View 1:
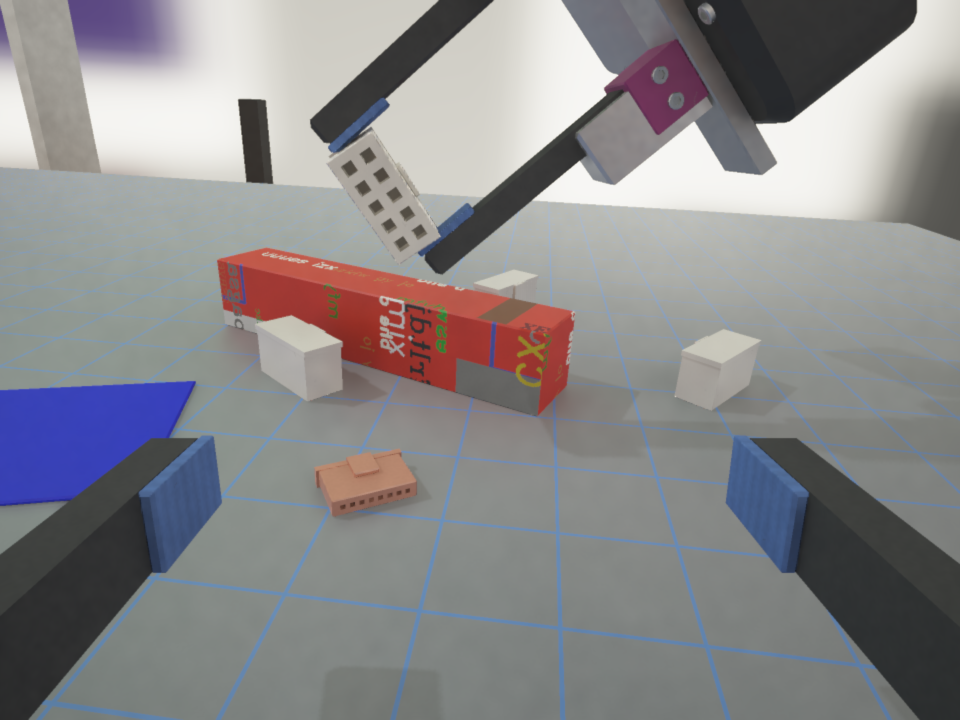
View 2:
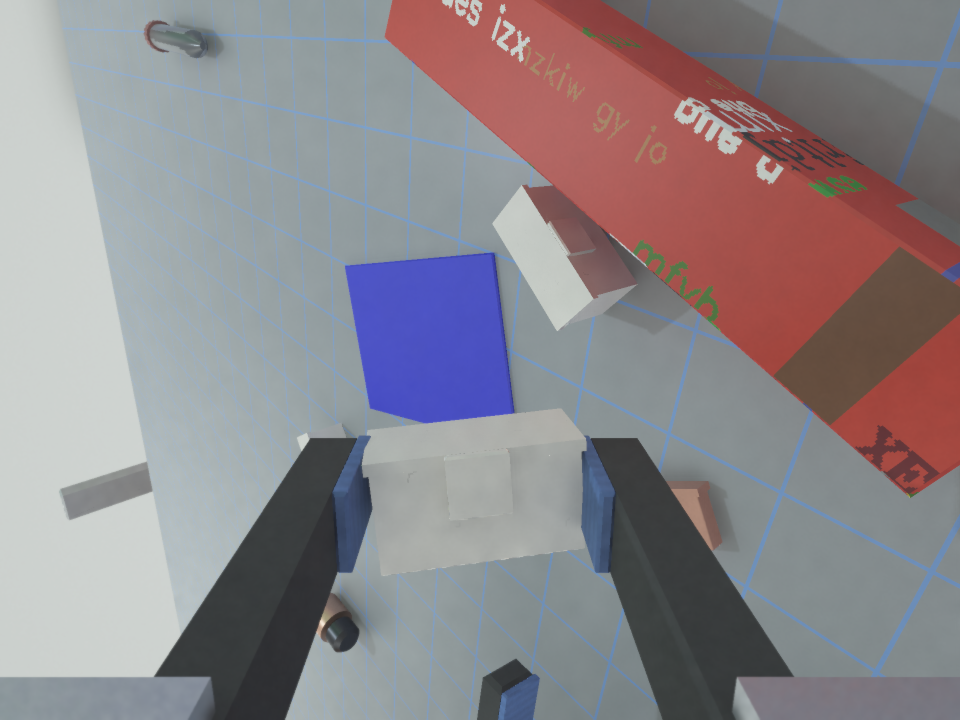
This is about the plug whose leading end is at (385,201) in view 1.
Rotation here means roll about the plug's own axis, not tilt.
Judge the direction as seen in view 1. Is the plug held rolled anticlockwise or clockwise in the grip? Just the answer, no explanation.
clockwise
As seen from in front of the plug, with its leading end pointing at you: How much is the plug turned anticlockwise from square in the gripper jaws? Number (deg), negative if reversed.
-7
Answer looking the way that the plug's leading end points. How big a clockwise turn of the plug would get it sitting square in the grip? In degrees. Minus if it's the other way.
+7
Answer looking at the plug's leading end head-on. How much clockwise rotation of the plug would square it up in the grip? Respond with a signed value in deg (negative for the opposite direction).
-7
